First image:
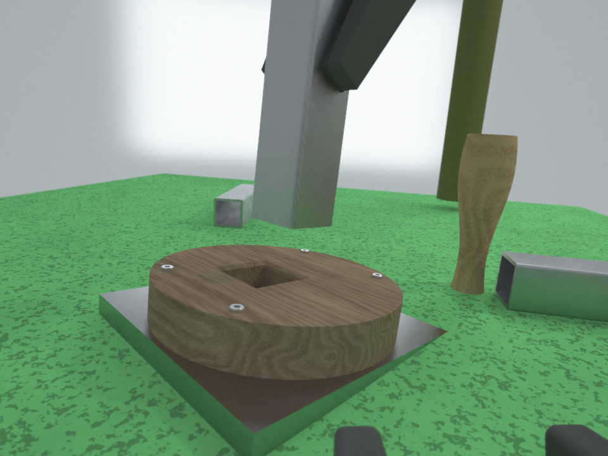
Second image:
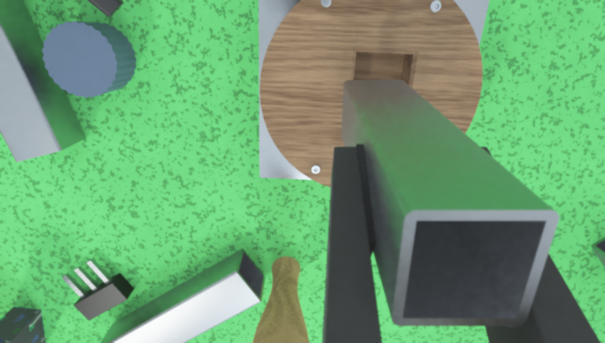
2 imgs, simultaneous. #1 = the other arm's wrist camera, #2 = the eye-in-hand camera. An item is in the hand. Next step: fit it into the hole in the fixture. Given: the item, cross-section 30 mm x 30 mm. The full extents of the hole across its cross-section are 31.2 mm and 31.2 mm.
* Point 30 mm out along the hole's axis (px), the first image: x=267, y=214
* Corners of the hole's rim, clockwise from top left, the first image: x=218, y=267, x=266, y=261, x=304, y=277, x=257, y=286
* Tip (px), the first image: x=291, y=221
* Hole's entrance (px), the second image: x=381, y=82
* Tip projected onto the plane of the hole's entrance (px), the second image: x=364, y=96
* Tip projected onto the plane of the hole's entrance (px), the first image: x=285, y=275
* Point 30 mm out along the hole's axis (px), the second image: x=393, y=95
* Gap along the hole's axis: 28.0 mm

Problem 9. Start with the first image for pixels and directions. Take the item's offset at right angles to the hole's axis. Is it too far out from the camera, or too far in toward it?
Too far in toward the camera, 0.9 mm.

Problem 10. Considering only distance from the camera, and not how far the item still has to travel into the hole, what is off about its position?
It is too close to the camera
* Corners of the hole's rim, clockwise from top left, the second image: x=356, y=52, x=414, y=54, x=405, y=111, x=351, y=108
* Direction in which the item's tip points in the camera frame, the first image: [-0.11, 0.98, 0.17]
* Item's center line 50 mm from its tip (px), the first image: x=303, y=118

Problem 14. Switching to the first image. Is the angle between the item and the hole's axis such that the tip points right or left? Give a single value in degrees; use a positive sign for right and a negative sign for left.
0.0
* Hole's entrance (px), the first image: x=262, y=272
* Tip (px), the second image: x=372, y=110

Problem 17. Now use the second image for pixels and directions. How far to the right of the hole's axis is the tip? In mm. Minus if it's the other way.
-9.3

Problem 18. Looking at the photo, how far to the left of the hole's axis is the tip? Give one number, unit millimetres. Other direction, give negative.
9.3
